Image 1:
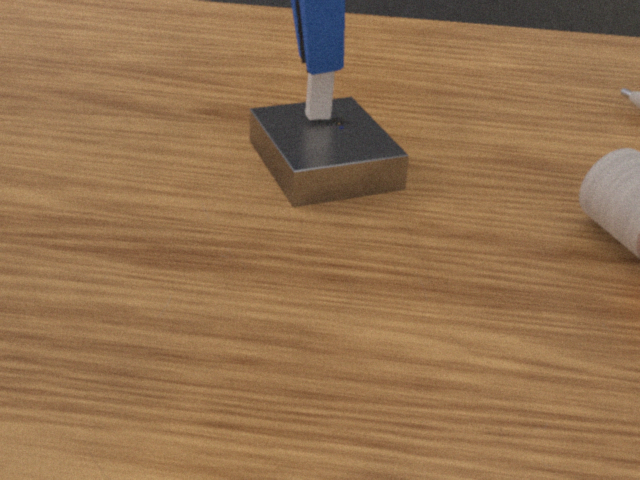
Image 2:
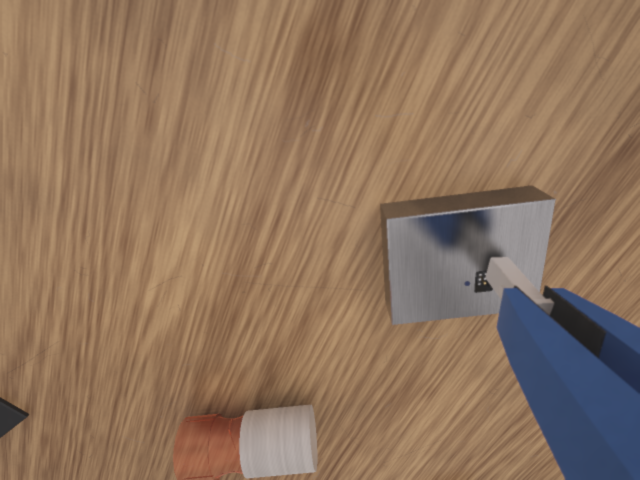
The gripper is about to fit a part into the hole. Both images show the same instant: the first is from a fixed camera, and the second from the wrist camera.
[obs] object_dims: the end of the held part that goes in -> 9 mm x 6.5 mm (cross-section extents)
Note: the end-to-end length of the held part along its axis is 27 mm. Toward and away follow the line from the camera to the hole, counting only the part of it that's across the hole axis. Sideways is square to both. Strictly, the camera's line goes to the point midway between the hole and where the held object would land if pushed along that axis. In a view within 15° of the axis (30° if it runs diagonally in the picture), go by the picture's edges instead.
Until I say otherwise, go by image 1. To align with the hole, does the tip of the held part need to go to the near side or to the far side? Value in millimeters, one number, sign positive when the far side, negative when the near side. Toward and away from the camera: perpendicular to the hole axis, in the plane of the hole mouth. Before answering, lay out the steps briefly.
Image 1: tip at [317, 116], hole at [335, 121]
Image 2: tip at [496, 267], hole at [484, 281]
Let g be the gap along the axis, d the offset away from image 1's camera, and s the offset to the right in image 1
s ≈ -7.0 mm
In image 1 it looks 1.6 mm out along the axis: 0.91 g + 0.42 d + 0.01 s = 1.6
In image 2 it looks 6.1 mm across the axis (right is positive): 0.58 d - 0.82 s = 6.1
Solving: g = 1.5 mm, d = 0.6 mm
Answer: -0.6
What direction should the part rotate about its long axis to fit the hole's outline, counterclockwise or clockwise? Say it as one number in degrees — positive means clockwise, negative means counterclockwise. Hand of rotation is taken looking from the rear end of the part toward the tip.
-7
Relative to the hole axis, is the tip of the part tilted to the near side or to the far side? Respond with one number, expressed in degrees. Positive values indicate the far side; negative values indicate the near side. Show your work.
Tip at [317, 116]
10 mm back along its center line: [319, 92]
If it were straight, that would be at [318, 92]
The difference has a component of 0.2 px to the far side
At about 1.03 px/mm, that's 0.2 / 1.03 = 0.2 mm
Its rear end leans asin(0.2 / 10) = 1° that way, so its tip points to the near side
Answer: -1
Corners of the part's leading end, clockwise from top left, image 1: [305, 113], [327, 112], [330, 119], [308, 120]
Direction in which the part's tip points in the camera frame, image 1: [-0.08, 0.84, 0.54]
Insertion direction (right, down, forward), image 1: [-0.04, 0.84, 0.55]
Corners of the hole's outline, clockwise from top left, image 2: [475, 271], [495, 269], [492, 291], [474, 293]
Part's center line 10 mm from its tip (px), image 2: [510, 284]
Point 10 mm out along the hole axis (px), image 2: [496, 297]
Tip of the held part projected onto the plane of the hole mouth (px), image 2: [494, 265]
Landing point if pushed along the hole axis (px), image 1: [317, 119]
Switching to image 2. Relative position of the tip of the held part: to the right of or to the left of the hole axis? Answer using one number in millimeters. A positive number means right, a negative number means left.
+6.2
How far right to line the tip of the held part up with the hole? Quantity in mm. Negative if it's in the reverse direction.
-6.2
